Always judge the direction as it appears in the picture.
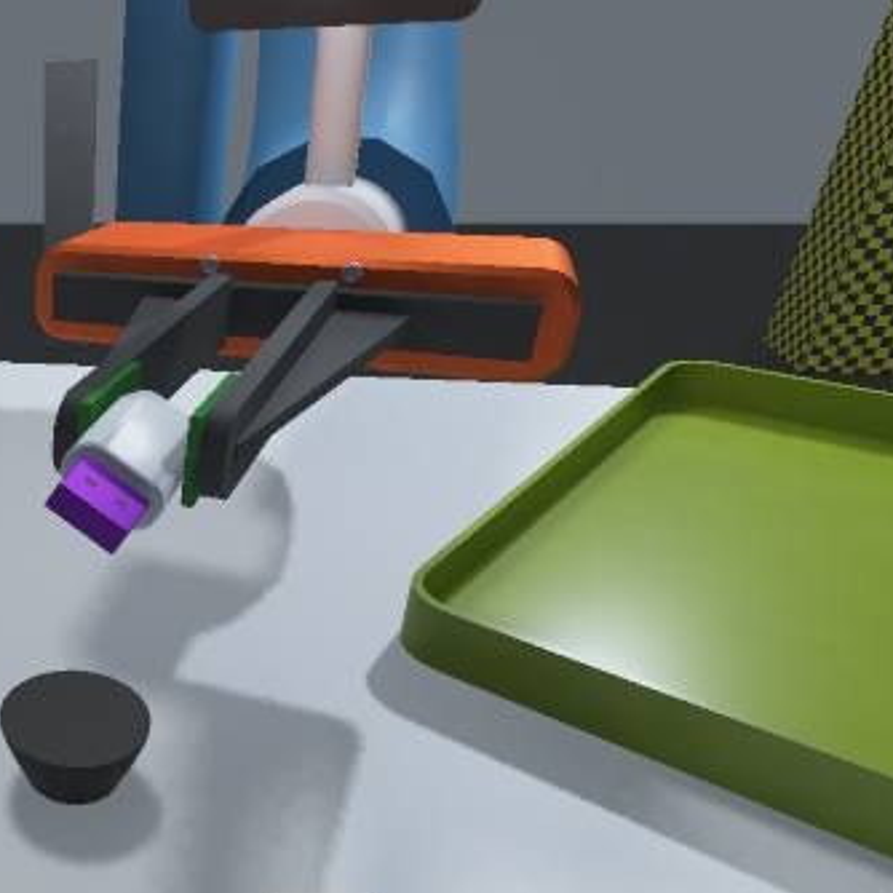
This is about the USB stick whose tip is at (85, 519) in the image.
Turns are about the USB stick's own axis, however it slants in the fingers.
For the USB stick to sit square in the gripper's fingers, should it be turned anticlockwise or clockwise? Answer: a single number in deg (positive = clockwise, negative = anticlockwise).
-30
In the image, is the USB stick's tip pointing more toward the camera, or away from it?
toward
